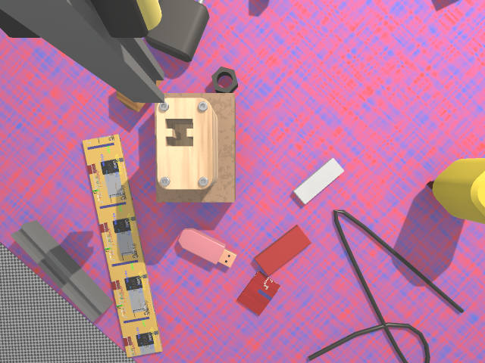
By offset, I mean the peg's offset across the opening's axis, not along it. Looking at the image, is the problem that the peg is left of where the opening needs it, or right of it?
It's left of it.

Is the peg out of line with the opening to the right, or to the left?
left

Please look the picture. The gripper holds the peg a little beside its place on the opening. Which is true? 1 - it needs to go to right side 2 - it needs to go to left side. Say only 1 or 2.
1

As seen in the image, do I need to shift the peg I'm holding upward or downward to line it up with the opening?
downward

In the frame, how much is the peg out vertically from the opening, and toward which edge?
18.5 mm, toward the top edge

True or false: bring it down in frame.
True

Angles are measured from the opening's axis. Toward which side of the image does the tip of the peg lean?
Left

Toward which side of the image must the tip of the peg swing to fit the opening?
Right
